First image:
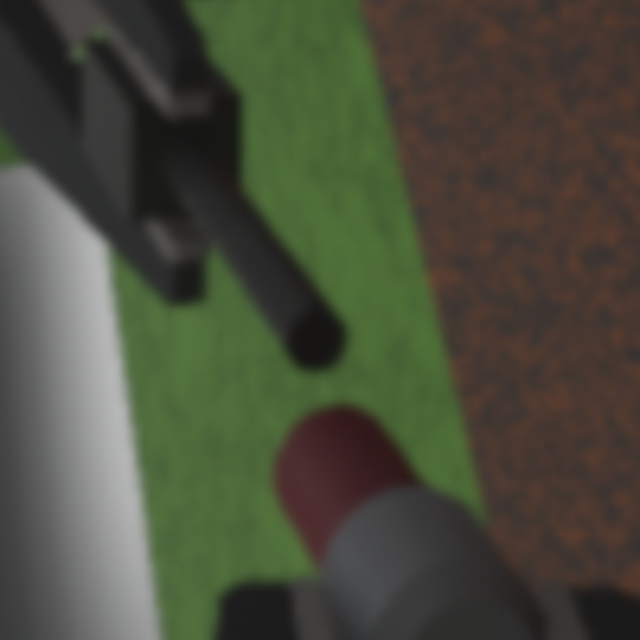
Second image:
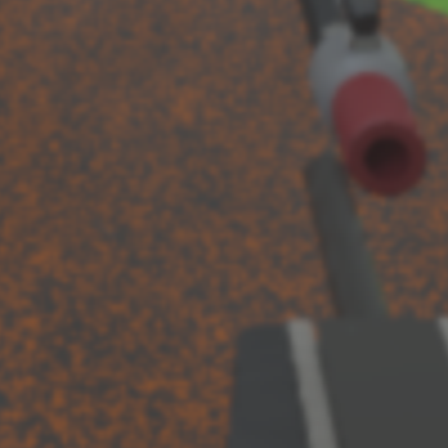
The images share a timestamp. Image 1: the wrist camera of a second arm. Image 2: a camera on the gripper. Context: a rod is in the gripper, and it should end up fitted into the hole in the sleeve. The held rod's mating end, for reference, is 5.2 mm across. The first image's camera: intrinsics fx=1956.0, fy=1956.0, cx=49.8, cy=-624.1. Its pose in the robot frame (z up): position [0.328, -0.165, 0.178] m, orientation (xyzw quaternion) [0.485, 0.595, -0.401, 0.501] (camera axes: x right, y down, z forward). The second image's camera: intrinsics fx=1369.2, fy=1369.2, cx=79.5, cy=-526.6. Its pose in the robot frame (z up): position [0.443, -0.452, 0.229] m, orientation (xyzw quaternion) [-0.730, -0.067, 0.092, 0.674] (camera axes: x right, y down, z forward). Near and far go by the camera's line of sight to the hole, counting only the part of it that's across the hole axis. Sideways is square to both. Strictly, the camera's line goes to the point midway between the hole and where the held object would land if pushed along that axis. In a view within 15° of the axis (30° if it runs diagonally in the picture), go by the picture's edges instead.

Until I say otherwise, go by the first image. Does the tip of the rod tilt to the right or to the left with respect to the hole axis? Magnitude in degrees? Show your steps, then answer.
Tip at [317, 341]
50 mm back along its center line: [143, 99]
If it were straight, that would be at [143, 99]
The difference has a component of 0.0 px to the right
At about 9.84 px/mm, that's 0.0 / 9.84 = 0.0 mm
Its rear end leans asin(0.0 / 50) = 0° that way
Final answer: 0°
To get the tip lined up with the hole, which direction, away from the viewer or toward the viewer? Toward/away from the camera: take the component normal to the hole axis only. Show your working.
The first image: tip at [317, 341], hole at [331, 465]
The second image: tip at [325, 175], hole at [387, 158]
Let g be the gap along the axis, d the offset away from the first image's camera, and s the offset to the right in the first image
s ≈ 4.4 mm
In the first image it looks 7.3 mm out along the axis: 0.59 g - 0.81 d + 0.02 s = 7.3
In the second image it looks -0.5 mm out along the axis: 0.49 g + 0.67 d + 0.55 s = -0.5
Solving: g = 3.1 mm, d = -6.6 mm
Final answer: away
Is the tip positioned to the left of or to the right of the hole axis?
right
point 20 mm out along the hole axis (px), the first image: [247, 336]
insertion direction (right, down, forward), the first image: [0.23, 0.02, -0.97]
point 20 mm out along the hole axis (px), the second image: [422, 257]
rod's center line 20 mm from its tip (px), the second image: [352, 277]
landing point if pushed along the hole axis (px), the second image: [321, 161]
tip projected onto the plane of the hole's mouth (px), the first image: [332, 362]
